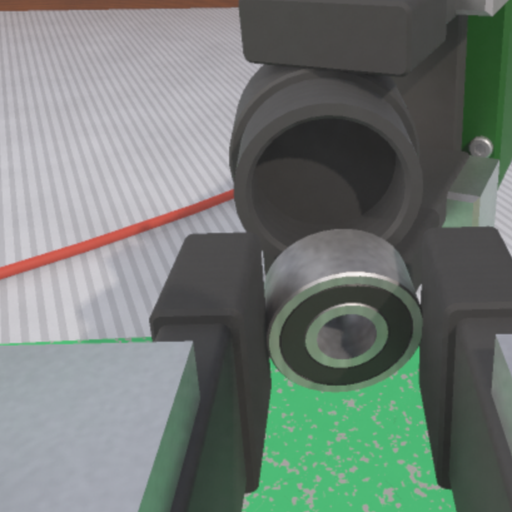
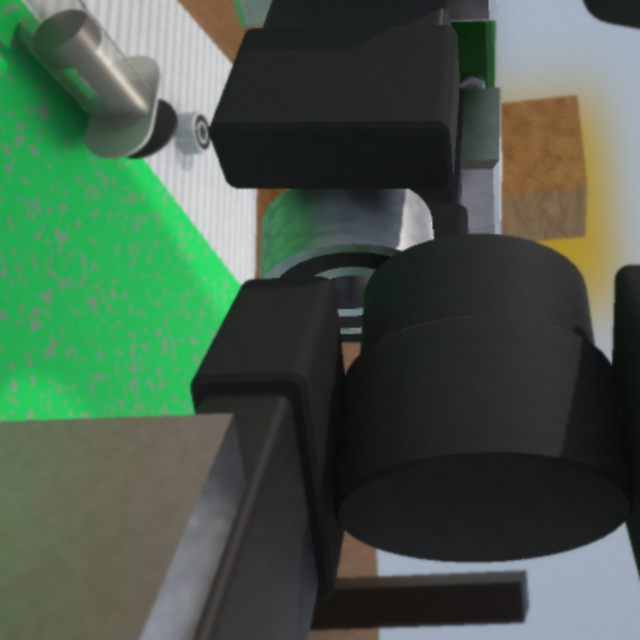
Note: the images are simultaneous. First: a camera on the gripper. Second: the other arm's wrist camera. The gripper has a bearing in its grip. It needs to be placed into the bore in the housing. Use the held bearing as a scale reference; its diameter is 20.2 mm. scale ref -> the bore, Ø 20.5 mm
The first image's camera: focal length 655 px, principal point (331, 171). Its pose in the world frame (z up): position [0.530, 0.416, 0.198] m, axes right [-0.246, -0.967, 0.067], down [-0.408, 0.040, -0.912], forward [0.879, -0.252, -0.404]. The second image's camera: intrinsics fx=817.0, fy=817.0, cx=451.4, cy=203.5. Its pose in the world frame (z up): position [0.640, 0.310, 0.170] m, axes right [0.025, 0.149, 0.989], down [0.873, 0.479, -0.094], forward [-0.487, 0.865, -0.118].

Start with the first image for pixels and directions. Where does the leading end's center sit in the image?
(336, 289)
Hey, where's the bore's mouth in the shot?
(329, 193)
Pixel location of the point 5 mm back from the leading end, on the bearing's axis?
(341, 313)
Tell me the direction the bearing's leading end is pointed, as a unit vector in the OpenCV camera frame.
[-0.14, -0.49, 0.86]
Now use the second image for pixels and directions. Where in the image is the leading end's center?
(350, 292)
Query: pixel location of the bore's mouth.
(475, 301)
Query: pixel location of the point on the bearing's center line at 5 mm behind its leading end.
(348, 255)
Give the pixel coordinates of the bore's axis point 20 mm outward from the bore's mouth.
(470, 170)
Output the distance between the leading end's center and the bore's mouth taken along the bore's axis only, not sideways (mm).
1.6
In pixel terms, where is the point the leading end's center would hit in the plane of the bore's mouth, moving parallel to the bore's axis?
(349, 304)
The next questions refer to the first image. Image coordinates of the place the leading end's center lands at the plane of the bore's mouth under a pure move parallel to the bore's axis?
(335, 282)
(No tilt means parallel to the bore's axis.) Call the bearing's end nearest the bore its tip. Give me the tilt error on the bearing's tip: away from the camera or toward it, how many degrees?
Toward the camera, 5°
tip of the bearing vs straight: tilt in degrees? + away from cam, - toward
-5°
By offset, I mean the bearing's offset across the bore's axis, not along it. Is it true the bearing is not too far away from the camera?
No
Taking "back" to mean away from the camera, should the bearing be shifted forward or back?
forward
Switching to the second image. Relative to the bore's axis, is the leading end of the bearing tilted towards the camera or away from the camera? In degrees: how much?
4 deg away
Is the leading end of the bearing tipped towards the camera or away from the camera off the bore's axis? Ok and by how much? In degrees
4 deg away
